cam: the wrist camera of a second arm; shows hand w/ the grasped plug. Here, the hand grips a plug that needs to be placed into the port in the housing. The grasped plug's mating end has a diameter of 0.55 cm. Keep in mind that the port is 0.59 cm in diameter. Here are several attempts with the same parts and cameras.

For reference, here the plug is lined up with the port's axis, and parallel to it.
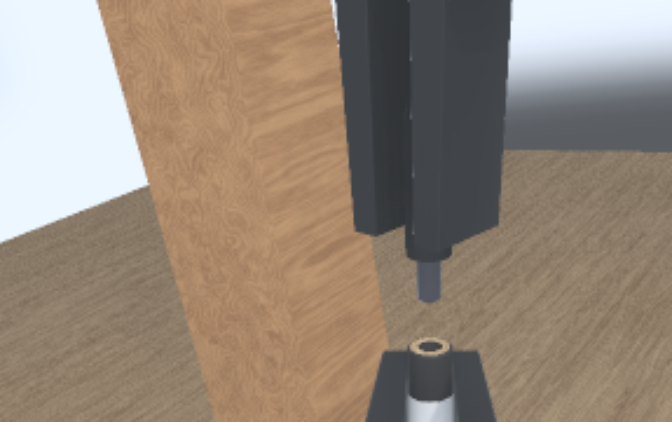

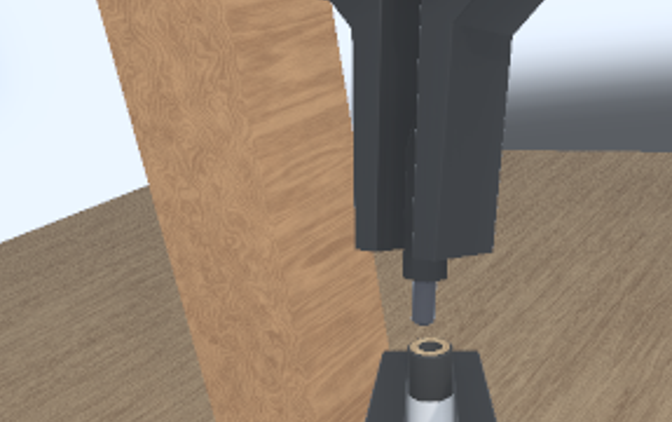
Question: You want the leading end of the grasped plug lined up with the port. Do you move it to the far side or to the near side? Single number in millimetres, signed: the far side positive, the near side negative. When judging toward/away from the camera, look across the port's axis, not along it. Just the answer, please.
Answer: -1.7
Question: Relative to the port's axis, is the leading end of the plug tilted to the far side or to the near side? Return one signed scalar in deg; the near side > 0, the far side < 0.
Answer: +11
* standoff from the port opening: 5.1 mm

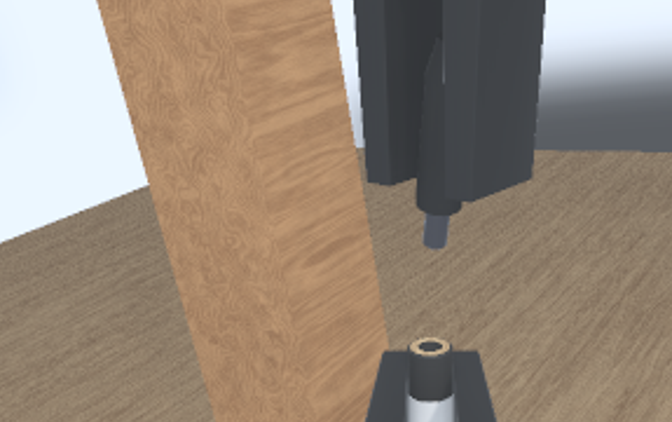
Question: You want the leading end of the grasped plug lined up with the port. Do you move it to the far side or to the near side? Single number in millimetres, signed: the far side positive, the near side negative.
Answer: -1.6
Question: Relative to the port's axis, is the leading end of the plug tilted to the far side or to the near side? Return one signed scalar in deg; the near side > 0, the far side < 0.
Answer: -16
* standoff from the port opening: 24.5 mm
